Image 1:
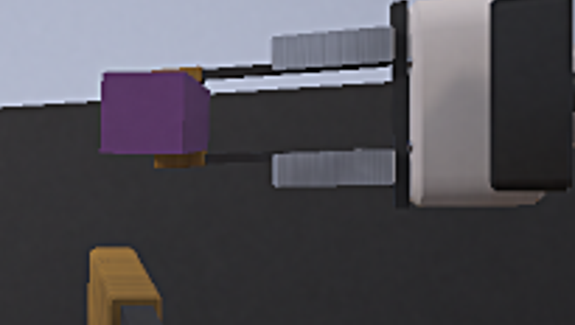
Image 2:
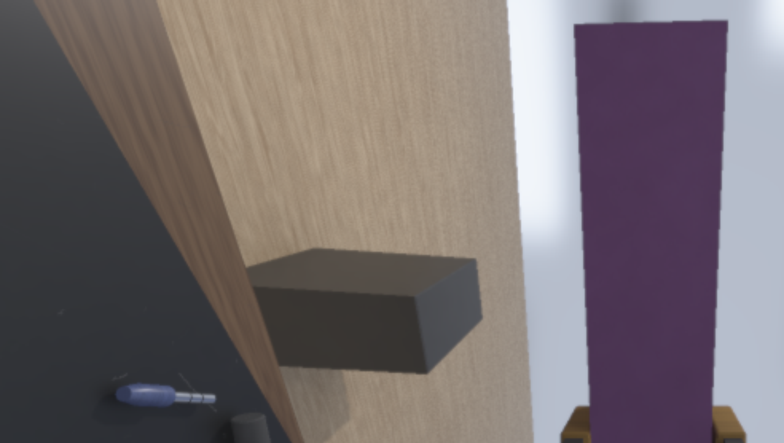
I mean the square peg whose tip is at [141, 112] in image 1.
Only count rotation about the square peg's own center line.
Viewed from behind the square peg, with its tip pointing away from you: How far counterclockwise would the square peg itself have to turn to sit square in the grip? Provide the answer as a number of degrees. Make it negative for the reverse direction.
-3
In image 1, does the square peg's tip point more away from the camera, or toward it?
Toward
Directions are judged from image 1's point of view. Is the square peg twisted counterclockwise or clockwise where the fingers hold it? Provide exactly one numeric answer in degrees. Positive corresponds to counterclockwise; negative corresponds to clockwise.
-3
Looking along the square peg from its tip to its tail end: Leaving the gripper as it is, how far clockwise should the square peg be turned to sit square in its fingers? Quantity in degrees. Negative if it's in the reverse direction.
-3
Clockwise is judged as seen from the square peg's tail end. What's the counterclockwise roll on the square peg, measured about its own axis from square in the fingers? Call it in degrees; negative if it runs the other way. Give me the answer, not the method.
3
